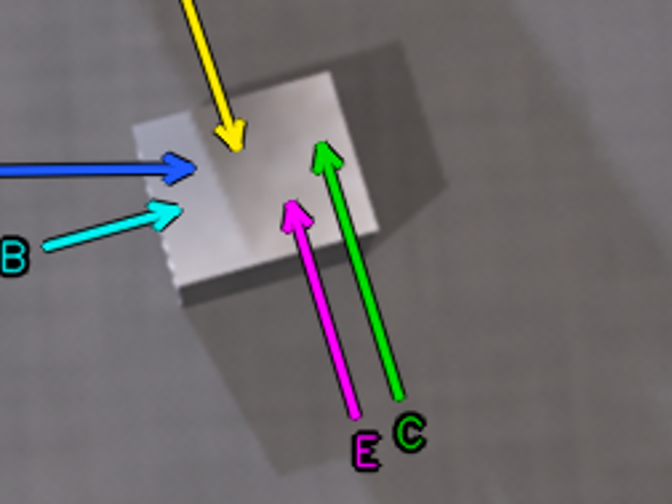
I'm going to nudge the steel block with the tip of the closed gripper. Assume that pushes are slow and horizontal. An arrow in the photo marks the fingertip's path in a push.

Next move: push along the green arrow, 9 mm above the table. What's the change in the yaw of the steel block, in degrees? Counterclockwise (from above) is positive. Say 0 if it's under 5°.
48
